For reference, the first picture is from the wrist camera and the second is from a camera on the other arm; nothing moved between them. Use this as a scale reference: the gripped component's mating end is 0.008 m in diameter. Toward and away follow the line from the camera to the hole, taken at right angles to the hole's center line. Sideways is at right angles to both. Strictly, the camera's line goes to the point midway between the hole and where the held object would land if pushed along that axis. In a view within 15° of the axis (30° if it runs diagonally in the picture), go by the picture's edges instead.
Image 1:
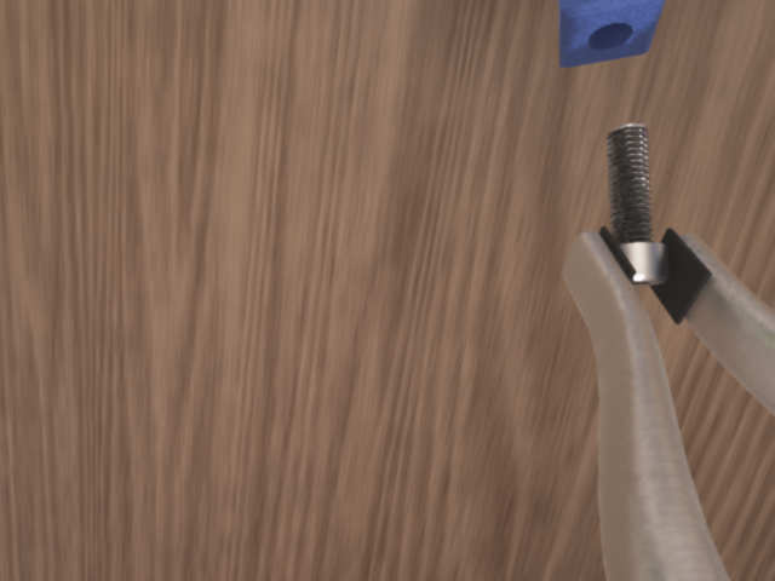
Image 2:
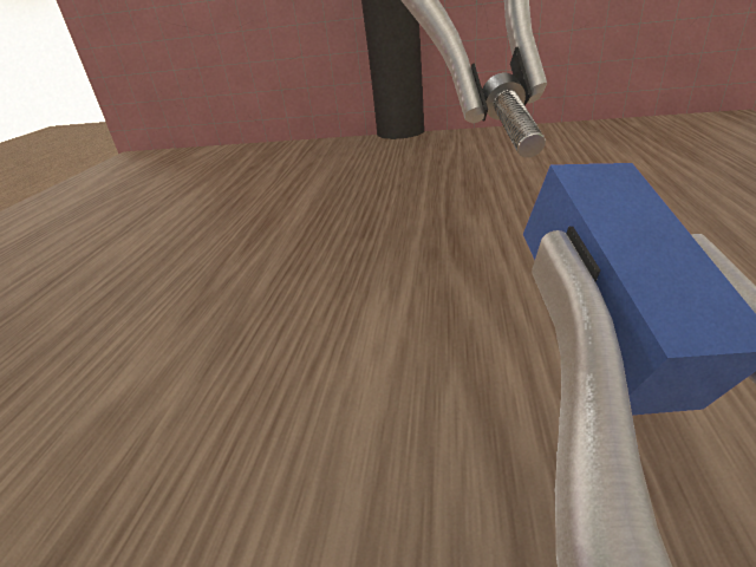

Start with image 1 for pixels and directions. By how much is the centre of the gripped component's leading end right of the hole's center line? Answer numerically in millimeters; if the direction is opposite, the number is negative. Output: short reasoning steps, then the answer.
Tip at (626, 131), hole at (610, 36)
Gap along the axis ≈ 21.8 mm
Pushed straight in, it lands at (622, 34)
Its miss has a component of 12.4 px right
Scale that way ≈ 5.37 px/mm
Offset = 12.4 / 5.37 = 2.3 mm
Answer: +2.3
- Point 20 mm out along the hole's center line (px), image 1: (613, 124)
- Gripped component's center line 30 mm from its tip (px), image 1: (632, 273)
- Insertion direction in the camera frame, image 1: [0.02, -0.99, 0.11]
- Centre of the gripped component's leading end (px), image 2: (531, 146)
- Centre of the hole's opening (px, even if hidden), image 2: (570, 196)
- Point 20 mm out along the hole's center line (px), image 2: (542, 150)
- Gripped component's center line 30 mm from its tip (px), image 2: (500, 94)
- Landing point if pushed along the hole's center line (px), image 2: (561, 196)
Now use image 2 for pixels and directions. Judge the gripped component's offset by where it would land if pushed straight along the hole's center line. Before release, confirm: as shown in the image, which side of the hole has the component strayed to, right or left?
Left
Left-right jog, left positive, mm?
-1.7 mm
